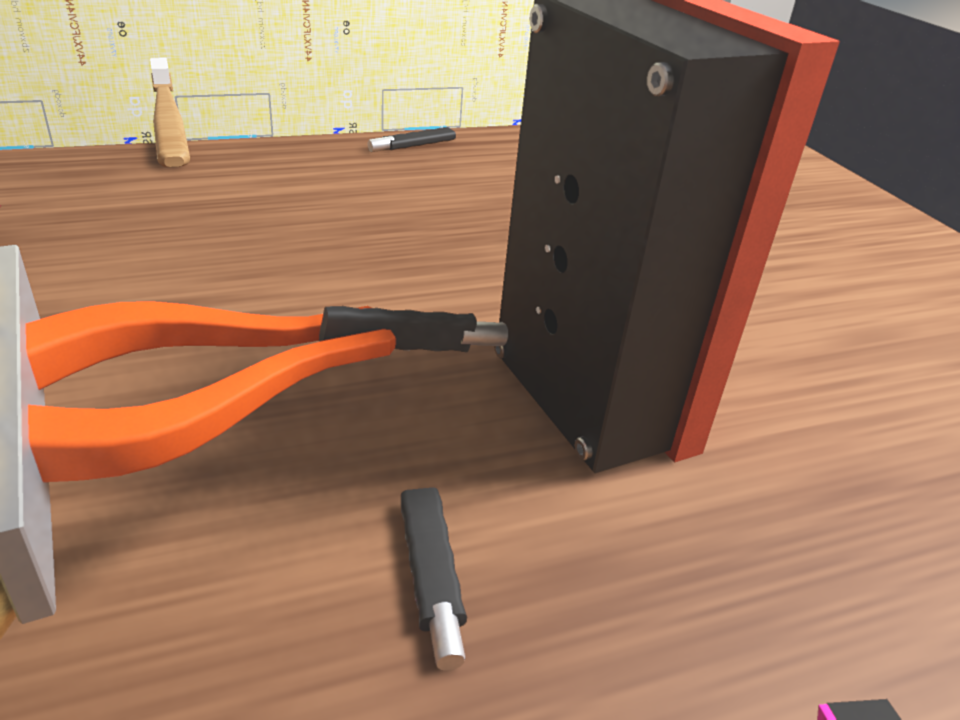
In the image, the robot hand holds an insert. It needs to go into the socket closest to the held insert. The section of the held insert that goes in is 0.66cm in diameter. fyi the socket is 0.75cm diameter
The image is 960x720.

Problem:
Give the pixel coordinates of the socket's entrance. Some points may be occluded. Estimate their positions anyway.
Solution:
[550, 321]
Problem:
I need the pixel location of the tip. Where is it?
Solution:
[502, 334]
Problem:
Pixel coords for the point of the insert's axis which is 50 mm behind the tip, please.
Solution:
[325, 326]
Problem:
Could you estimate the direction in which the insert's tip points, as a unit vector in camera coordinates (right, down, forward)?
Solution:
[0.90, 0.03, 0.43]
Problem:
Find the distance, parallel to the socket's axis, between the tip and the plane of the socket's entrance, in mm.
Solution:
18 mm
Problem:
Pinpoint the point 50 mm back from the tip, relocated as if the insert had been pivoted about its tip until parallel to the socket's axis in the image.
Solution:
[328, 371]
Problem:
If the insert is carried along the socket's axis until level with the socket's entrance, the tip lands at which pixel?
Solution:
[559, 322]
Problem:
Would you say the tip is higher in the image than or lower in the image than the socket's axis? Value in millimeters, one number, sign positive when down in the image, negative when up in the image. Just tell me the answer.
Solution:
1
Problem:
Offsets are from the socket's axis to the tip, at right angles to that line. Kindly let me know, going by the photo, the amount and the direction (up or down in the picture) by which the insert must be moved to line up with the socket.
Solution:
Up, 1 mm
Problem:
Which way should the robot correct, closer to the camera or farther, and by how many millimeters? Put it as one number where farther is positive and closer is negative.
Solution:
+5 mm
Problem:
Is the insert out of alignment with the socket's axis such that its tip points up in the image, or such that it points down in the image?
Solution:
down
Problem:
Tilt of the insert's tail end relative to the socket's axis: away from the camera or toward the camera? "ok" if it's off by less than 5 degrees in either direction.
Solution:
ok
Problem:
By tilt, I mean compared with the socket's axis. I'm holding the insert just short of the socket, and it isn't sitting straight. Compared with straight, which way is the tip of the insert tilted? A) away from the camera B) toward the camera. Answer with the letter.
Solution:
A
